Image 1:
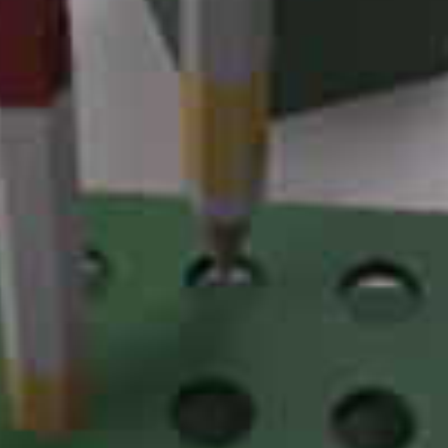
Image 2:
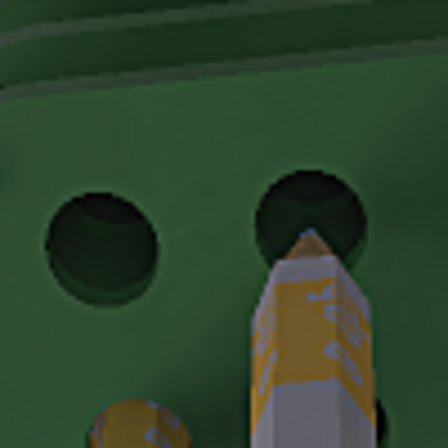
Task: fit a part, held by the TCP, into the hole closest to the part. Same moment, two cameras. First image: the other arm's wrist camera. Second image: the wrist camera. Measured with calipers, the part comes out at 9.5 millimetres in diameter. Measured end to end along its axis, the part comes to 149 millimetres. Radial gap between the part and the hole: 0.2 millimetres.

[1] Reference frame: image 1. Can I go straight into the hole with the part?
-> Yes. It's lined up and straight, so guide it straight in.
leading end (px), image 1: [224, 279]
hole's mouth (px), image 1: [225, 284]
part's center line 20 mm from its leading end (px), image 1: [225, 171]
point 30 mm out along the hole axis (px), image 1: [225, 119]
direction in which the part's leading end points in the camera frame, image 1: [-0.03, 0.69, 0.73]
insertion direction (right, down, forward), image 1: [-0.03, 0.68, 0.73]
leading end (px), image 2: [310, 233]
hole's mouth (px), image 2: [311, 229]
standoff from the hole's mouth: 1.0 mm
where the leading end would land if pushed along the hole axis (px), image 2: [310, 229]
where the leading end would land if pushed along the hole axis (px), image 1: [224, 284]
